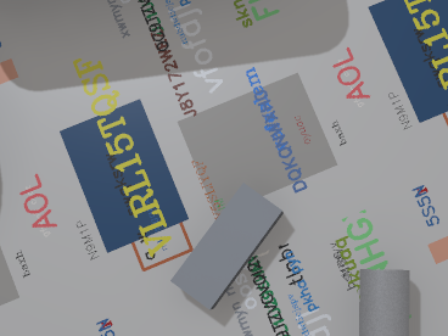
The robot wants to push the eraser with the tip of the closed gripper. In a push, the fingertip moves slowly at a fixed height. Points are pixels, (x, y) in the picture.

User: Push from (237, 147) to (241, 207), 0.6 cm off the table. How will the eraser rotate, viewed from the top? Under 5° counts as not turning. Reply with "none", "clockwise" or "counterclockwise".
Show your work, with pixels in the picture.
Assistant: In the picture, it goes mostly down.
The center of mass is at (228, 246).
The push's line passes right of the center of mass.
Pushing down, right of the center of mass, turns it clockwise.
Answer: clockwise
